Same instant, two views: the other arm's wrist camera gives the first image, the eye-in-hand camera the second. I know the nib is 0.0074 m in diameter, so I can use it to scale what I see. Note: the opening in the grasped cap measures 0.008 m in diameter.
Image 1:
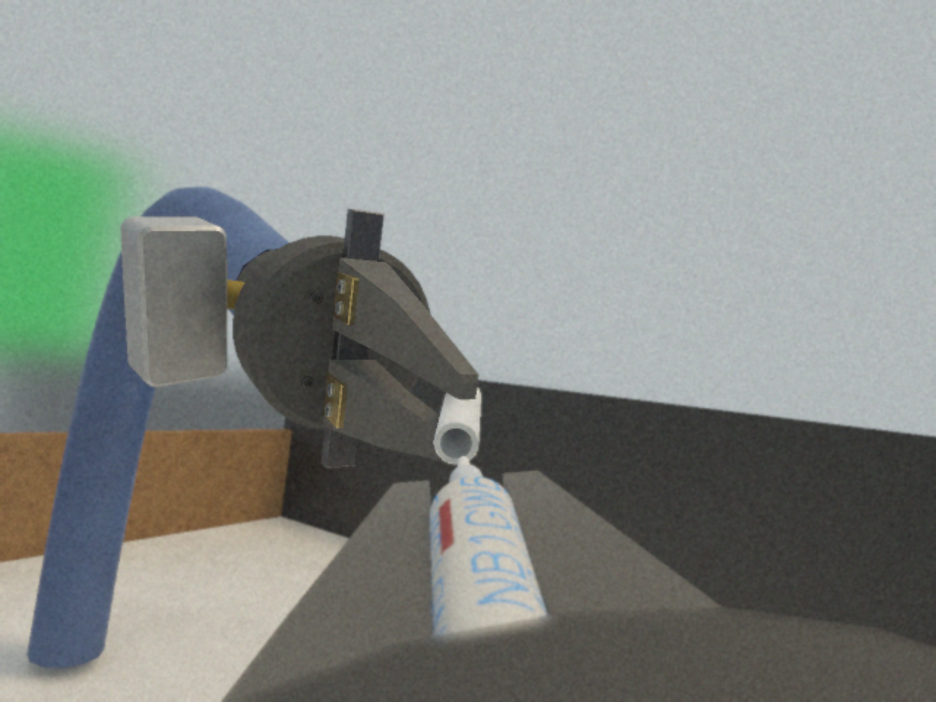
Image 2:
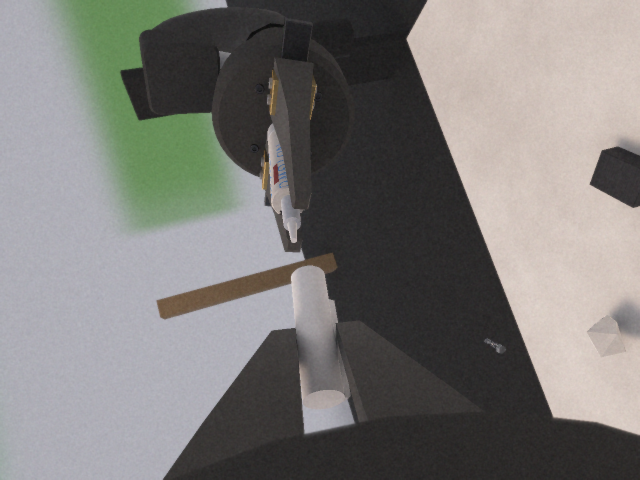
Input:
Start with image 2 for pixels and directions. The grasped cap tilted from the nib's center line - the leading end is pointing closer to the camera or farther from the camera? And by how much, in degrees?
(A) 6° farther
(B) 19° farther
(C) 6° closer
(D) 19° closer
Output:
C

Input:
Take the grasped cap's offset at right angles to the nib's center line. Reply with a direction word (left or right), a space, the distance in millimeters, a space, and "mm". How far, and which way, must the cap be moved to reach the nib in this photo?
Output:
left 3 mm
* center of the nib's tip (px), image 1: (463, 461)
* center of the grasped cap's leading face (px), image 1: (456, 443)
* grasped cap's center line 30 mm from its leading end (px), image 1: (461, 408)
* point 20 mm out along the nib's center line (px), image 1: (458, 430)
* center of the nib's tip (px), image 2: (293, 240)
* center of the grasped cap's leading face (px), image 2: (307, 276)
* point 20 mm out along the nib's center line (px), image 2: (298, 278)
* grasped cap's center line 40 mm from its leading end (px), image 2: (322, 390)
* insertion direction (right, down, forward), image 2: [-0.12, -0.63, 0.77]
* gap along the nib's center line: 0.019 m
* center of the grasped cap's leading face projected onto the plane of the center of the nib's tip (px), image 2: (302, 239)
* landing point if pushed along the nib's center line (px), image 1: (460, 475)
